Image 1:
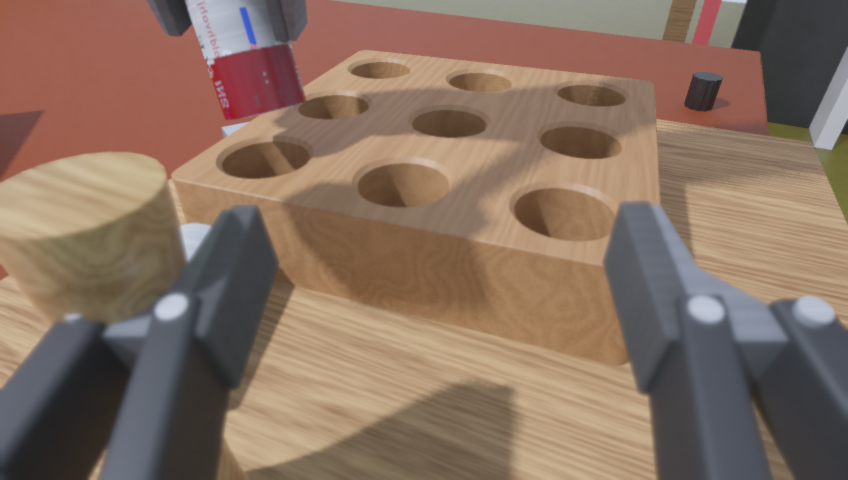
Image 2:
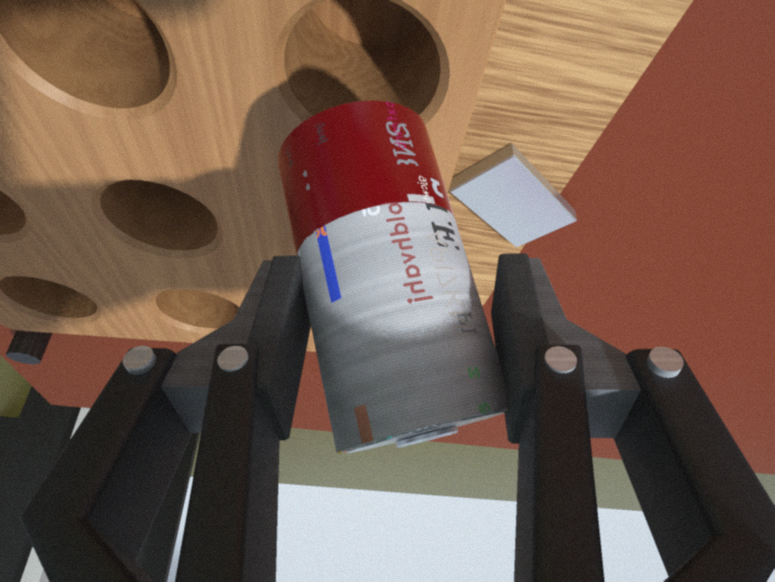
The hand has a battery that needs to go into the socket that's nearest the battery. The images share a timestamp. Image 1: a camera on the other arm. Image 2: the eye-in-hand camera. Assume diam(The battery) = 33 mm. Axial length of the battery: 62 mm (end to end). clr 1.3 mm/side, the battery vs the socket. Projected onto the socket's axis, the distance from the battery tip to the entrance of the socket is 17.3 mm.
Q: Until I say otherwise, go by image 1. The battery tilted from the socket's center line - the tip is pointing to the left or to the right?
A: right

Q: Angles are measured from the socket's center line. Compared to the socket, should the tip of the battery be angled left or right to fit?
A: Left.

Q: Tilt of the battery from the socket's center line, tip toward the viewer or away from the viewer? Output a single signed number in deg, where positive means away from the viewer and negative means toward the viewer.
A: -19

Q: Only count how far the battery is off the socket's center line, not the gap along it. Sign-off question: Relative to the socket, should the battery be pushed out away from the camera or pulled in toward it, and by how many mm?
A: In toward the camera, 4.1 mm

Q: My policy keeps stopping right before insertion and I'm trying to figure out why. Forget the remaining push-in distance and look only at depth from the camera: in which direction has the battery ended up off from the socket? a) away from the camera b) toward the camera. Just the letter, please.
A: a

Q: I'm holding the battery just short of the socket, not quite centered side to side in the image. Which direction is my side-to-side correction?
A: Leftward.

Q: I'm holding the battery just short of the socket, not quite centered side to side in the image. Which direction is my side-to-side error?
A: Rightward.
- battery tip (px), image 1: (266, 111)
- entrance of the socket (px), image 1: (265, 155)
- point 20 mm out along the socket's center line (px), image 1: (256, 109)
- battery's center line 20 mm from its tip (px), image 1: (251, 59)
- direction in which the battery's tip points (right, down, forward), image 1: [0.21, 0.92, 0.33]
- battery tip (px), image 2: (353, 151)
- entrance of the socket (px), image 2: (362, 78)
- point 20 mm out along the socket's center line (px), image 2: (356, 141)
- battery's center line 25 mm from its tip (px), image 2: (380, 254)
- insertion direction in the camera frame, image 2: [0.03, -0.86, 0.52]
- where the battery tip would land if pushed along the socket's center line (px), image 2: (358, 98)
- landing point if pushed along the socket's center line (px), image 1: (274, 150)

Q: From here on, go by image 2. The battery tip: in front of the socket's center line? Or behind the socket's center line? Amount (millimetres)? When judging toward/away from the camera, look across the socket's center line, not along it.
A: 5.5 mm behind
